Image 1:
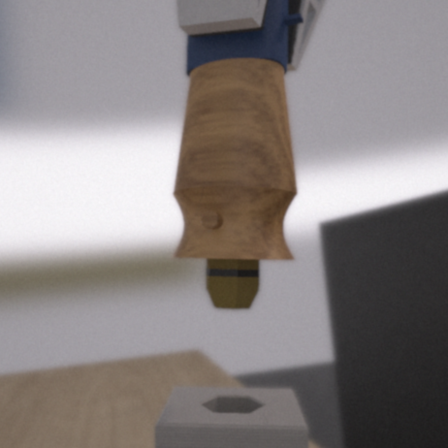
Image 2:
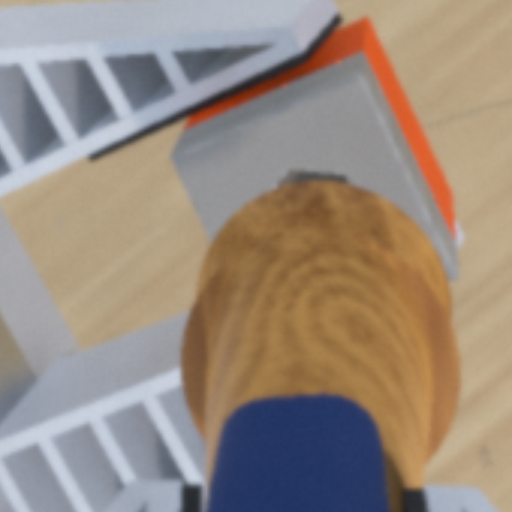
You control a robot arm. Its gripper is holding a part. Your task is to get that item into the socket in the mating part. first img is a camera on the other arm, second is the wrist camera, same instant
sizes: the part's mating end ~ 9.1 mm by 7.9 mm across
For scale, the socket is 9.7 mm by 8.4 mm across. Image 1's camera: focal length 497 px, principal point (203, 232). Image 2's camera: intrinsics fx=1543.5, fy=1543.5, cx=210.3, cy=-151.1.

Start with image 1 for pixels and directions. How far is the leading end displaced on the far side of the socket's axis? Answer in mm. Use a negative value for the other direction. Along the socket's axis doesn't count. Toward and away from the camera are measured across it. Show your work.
Image 1: leading end at (231, 307), socket at (232, 403)
Image 2: leading end at (325, 269), socket at (313, 218)
Let g be the gap along the axis, d the offset away from image 1's camera, and s the offset to the right in image 1
s ≈ 0.0 mm
In image 1 it looks 14.2 mm out along the axis: 0.96 g + 0.29 d = 14.2
In image 2 it looks 1.7 mm across the axis (right is positive): 0.81 d + 0.59 s = 1.7
Solving: g = 14.2 mm, d = 2.1 mm
=> 2.1

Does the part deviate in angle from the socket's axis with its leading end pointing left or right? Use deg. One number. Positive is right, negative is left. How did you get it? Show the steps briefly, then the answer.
Leading end at (231, 307)
30 mm back along its center line: (235, 120)
If it were straight, that would be at (230, 119)
The difference has a component of 4.1 px right
At about 6.24 px/mm, that's 4.1 / 6.24 = 0.7 mm
Its rear end leans asin(0.7 / 30) = 1° that way, so its leading end points left
=> -1

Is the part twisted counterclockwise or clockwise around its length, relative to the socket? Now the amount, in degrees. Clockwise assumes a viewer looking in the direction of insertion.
Clockwise, 19°

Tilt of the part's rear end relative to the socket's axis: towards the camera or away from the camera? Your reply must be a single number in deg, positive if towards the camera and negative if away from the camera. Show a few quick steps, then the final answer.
Leading end at (231, 307)
30 mm back along its center line: (235, 120)
If it were straight, that would be at (230, 119)
The difference has a component of 1.1 px away from the camera
At about 1.66 px/mm, that's 1.1 / 1.66 = 0.7 mm
Its rear end leans asin(0.7 / 30) = 1° that way, so its leading end points towards the camera
=> -1

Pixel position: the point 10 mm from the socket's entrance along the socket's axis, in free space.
(231, 337)

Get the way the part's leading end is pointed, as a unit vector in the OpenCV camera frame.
[-0.02, 1.00, -0.06]

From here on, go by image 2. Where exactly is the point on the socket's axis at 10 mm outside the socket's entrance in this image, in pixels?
(306, 260)

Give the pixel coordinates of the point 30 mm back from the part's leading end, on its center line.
(314, 460)

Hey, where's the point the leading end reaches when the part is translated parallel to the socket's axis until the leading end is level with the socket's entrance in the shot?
(333, 209)

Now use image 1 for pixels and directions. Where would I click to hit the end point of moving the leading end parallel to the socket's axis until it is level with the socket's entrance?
(231, 399)
